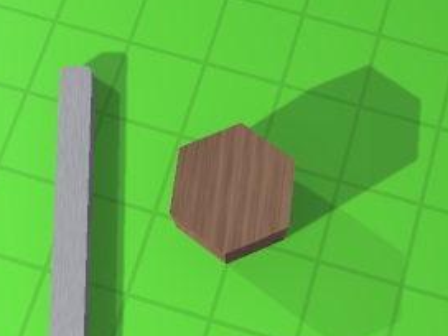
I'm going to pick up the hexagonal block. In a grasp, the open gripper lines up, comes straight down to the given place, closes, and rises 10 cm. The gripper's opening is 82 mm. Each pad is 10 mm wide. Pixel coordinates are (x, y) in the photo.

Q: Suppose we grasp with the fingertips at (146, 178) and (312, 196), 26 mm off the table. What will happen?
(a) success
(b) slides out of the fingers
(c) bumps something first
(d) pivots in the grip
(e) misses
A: a
